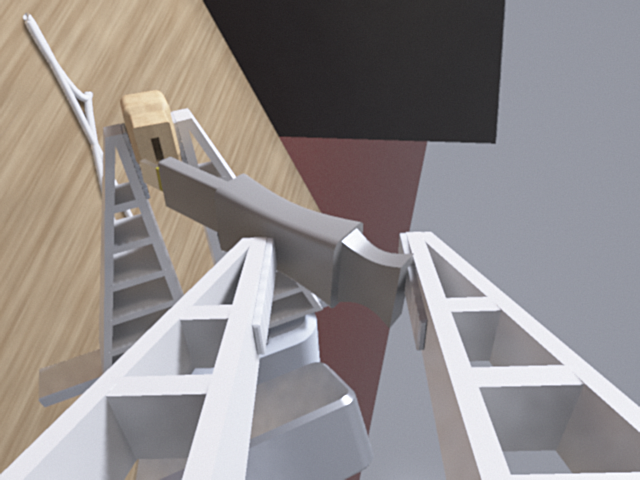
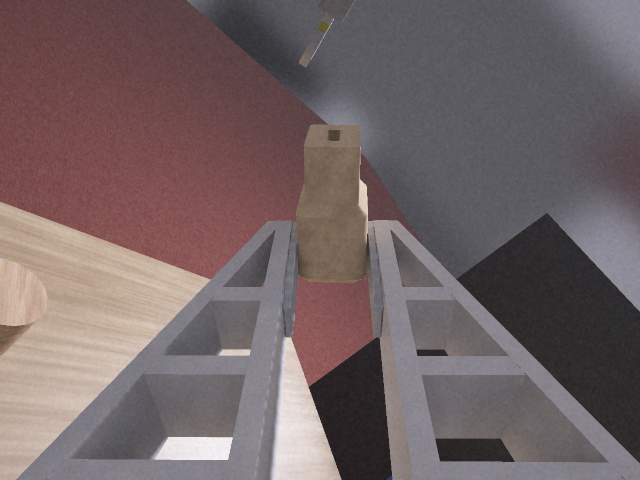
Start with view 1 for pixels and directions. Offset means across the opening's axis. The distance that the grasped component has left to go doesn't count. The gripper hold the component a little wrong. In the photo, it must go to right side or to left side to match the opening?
Right side

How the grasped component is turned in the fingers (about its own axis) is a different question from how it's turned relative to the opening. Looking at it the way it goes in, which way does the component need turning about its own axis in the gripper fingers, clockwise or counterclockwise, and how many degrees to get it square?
9° counterclockwise

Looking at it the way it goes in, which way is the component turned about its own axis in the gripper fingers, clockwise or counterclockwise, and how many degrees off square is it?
9° clockwise

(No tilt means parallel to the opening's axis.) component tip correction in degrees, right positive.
32

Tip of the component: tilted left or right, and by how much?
Left by 32°

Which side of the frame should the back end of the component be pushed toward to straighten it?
Left

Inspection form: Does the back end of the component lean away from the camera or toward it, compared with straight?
The back end leans 8° away from the camera.
